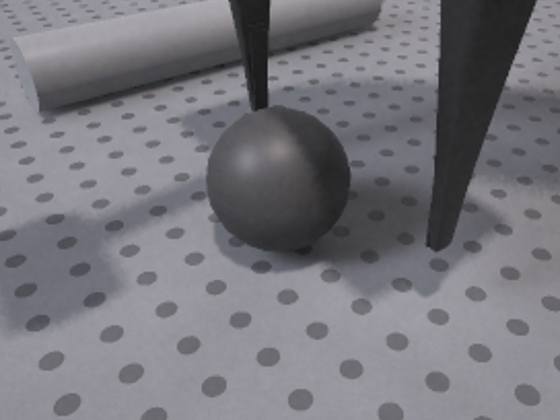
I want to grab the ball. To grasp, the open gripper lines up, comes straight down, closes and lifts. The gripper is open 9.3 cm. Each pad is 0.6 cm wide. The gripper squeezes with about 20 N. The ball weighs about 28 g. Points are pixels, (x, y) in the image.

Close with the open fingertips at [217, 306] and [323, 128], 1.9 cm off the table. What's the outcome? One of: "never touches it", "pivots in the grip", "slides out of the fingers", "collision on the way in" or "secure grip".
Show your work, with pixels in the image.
Way in: clear.
The fingers overlap it by 2.5 cm from their tips.
Width at the pads: 4.5 cm
Once gripped, the pads press on it about 5° from head-on.
Weight: about 28 g
Center of mass: [279, 179], 0.3 cm horizontally from the middle of where it's gripped
The pads can hold that.
Answer: secure grip
